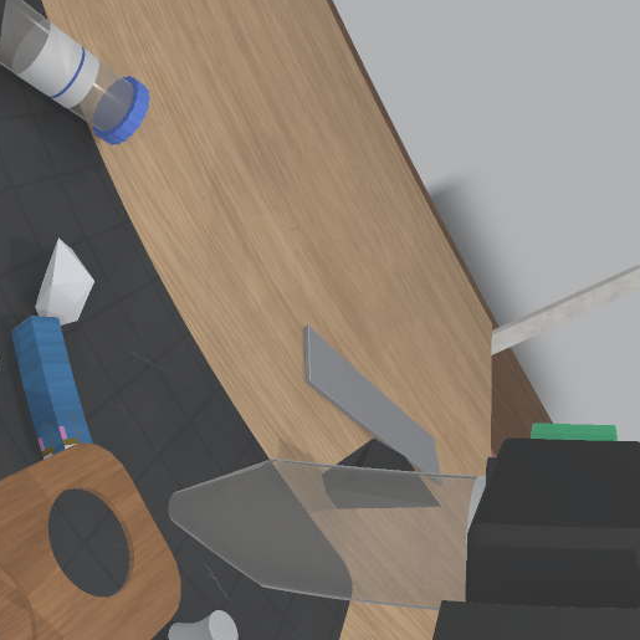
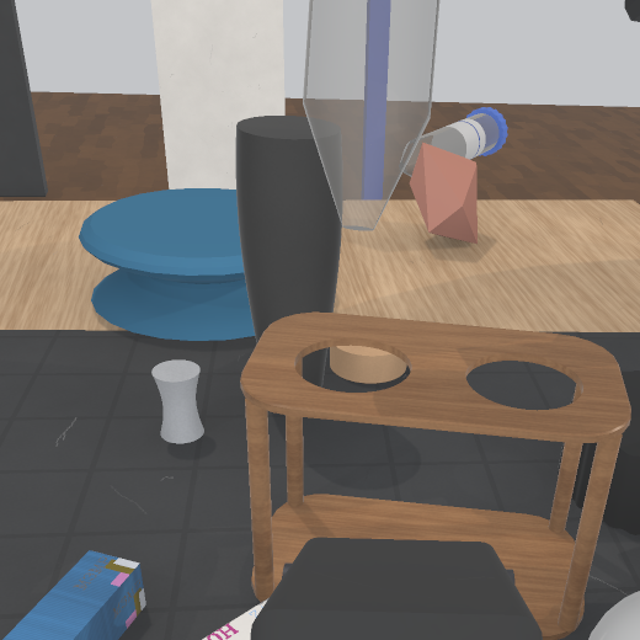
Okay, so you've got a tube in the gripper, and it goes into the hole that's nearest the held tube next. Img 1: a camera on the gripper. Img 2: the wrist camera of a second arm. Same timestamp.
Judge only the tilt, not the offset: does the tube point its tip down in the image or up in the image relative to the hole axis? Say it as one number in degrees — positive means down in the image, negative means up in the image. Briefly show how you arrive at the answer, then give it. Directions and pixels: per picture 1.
Tip at (176, 507)
50 mm back along its center line: (385, 537)
If it were straight, that would be at (353, 432)
The difference has a component of 111.1 px down in the image
At about 5.11 px/mm, that's 111.1 / 5.11 = 21.7 mm
Its back end leans asin(21.7 / 50) = 26° that way, so its tip points up in the image
Final answer: -26
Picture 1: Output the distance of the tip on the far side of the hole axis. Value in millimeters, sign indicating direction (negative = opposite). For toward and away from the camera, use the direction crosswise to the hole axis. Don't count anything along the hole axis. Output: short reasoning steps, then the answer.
Picture 1: tip at (176, 507), hole at (92, 541)
Picture 2: tip at (358, 228), hole at (353, 363)
Let g be the gap along the axis, d the offset away from picture 1's camera, and s the offset downward in picture 1
s ≈ 0.0 mm
In picture 1 it looks 21.4 mm out along the axis: 0.64 g + 0.76 d = 21.4
In picture 2 it looks 0.3 mm across the axis (right is positive): -0.96 d + 0.28 s = 0.3
Solving: g = 33.8 mm, d = -0.3 mm
Final answer: -0.3
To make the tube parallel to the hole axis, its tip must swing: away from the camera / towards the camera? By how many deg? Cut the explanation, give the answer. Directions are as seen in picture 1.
Away, 5°
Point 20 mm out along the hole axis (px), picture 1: (140, 522)
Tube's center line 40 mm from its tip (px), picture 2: (372, 38)
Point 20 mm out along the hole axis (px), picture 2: (355, 286)
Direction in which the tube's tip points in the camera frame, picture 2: [-0.08, 0.99, 0.12]
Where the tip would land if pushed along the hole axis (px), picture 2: (354, 364)
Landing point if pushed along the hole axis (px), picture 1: (92, 541)
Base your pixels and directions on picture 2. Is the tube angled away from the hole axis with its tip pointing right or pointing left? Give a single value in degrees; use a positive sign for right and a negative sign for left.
-3
